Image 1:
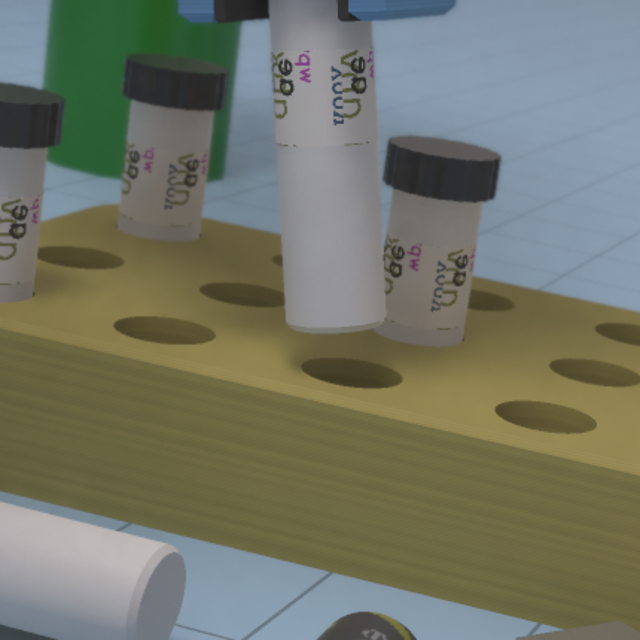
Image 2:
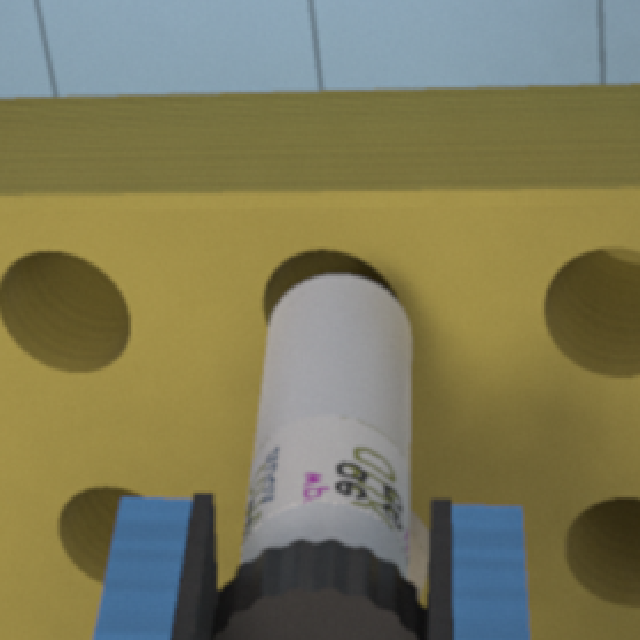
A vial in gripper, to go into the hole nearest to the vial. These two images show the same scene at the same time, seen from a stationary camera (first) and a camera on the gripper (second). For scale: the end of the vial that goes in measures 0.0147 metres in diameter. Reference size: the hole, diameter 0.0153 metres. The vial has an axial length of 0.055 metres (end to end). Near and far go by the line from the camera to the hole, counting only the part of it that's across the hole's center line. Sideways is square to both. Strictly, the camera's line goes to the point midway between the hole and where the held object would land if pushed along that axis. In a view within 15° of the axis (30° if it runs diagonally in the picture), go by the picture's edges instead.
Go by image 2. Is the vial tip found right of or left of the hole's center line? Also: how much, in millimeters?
right, 1.6 mm
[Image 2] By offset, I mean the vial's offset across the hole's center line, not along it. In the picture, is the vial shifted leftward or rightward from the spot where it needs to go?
It's shifted rightward.
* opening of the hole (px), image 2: [332, 313]
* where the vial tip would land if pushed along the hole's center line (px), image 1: [330, 371]
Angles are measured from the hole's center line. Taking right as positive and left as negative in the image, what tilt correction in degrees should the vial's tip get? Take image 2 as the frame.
10°
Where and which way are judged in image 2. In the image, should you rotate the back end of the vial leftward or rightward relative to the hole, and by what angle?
Leftward, 10°
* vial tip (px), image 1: [336, 325]
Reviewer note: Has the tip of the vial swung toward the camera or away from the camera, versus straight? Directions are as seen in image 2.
The tip has swung 5° away from the camera.
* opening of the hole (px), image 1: [352, 372]
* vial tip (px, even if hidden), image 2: [340, 333]
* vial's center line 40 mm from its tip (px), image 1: [322, 53]
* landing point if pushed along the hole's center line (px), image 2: [355, 298]
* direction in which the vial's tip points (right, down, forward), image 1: [0.02, 0.98, 0.18]
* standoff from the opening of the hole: 7.2 mm
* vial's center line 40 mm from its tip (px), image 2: [324, 565]
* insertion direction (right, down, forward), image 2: [0.19, -0.62, 0.76]
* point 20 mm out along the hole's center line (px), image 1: [370, 243]
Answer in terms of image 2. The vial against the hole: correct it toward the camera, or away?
away
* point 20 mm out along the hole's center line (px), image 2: [285, 415]
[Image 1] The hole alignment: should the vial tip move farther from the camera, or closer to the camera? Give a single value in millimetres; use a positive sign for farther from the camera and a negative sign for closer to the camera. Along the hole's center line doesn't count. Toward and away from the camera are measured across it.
0.8
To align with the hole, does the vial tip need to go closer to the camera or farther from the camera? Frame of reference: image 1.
farther
